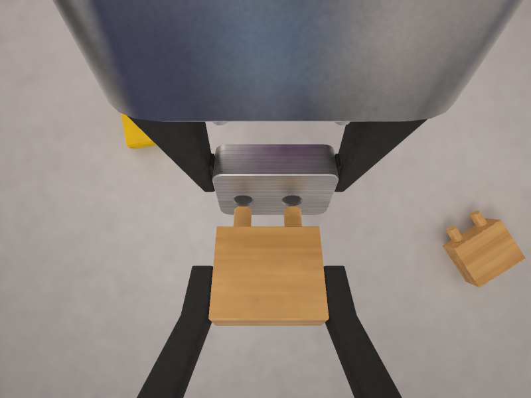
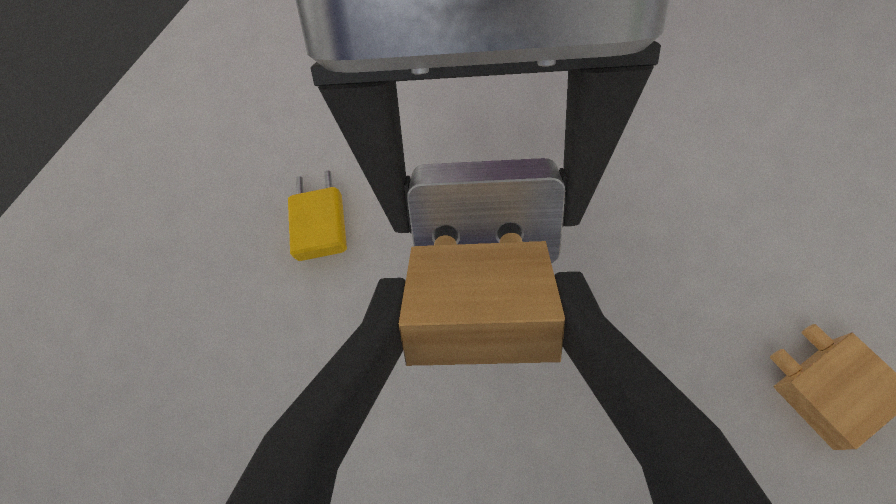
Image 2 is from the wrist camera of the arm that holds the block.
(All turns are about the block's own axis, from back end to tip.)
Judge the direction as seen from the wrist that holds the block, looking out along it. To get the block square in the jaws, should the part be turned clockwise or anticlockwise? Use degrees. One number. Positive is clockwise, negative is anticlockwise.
0
